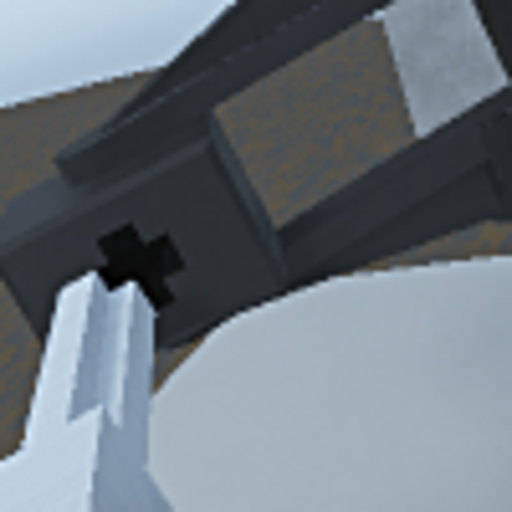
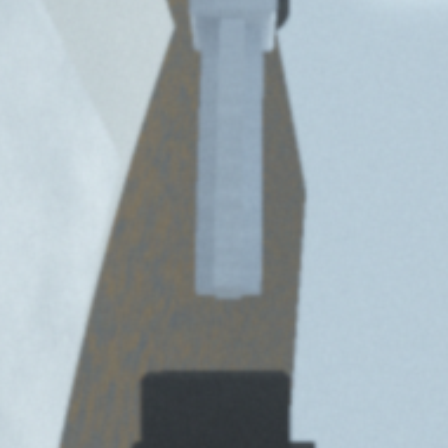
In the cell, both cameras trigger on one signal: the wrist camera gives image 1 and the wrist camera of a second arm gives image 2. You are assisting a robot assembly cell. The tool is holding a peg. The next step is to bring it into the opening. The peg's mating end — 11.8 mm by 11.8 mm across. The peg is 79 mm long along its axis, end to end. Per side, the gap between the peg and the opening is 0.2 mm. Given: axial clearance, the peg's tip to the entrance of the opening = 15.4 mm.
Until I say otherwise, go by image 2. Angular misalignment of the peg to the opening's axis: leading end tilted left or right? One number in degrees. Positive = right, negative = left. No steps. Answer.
0
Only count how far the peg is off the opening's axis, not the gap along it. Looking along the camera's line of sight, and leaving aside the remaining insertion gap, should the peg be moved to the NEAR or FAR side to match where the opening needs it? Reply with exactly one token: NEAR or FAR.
NEAR
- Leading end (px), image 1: [103, 320]
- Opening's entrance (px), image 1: [135, 271]
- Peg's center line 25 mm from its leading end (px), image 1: [92, 395]
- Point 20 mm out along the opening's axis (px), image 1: [131, 319]
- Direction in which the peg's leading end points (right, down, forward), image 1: [-0.01, -0.47, 0.88]
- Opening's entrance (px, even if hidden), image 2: [224, 375]
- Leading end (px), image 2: [228, 292]
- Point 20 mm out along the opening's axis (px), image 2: [225, 263]
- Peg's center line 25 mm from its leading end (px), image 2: [230, 164]
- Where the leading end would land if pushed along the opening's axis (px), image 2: [228, 376]
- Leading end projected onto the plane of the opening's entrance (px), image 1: [109, 282]
